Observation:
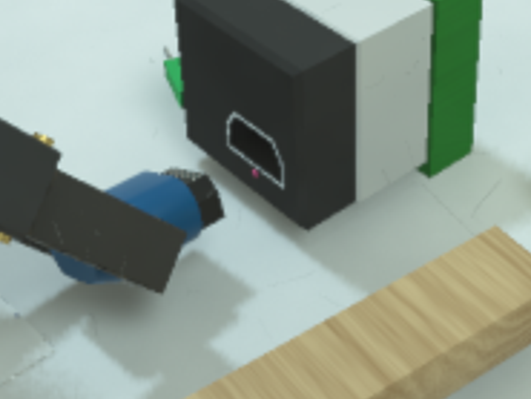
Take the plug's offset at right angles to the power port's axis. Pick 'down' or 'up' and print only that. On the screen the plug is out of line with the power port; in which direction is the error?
down
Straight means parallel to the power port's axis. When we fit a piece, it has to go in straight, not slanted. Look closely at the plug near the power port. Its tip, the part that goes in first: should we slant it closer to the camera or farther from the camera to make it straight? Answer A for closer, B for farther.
A
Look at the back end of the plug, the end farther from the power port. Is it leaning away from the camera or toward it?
Toward it
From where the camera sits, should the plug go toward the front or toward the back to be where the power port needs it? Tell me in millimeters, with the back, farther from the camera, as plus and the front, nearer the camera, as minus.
-2.7 mm
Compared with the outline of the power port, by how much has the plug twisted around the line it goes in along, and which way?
Anticlockwise, 22.1°.
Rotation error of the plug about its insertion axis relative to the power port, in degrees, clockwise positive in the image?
-22.1
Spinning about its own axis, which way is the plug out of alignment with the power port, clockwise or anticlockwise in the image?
It's out anticlockwise.
